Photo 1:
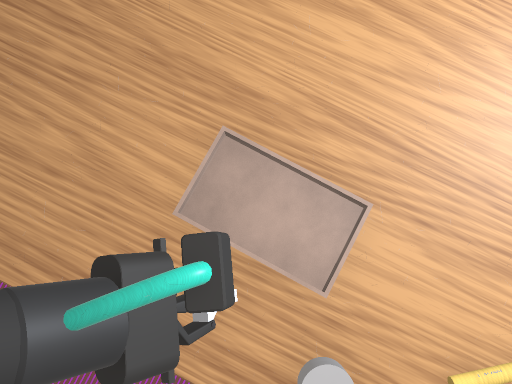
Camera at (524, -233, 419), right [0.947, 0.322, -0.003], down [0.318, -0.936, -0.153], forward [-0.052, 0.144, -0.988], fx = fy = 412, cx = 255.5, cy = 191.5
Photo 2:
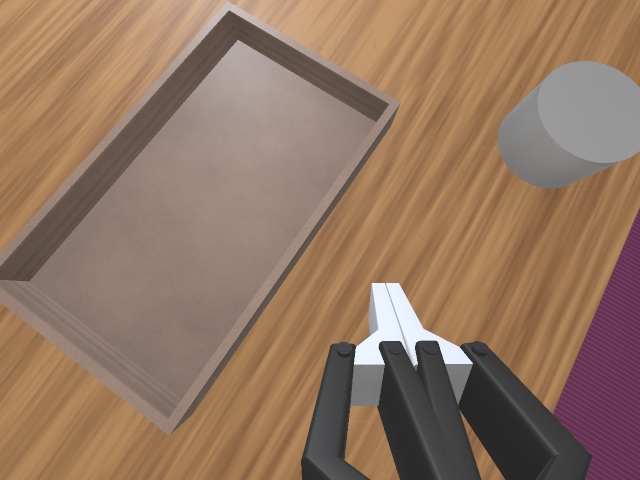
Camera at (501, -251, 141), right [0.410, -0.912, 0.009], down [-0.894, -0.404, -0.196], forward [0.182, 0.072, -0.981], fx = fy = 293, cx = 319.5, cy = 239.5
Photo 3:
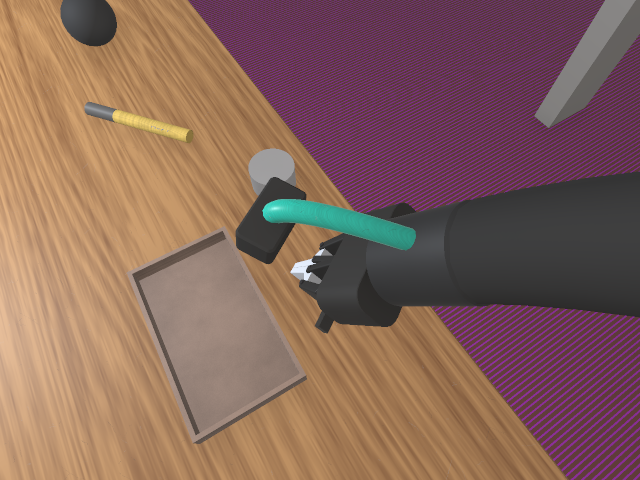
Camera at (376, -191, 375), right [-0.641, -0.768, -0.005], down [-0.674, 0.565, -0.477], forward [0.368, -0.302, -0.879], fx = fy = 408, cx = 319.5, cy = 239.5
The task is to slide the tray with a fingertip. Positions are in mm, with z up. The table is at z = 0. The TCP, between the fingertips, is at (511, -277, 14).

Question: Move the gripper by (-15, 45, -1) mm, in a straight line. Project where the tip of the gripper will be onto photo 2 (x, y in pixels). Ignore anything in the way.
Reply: (272, 291)

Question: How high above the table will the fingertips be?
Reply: 13 mm

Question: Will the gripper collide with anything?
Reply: Yes.
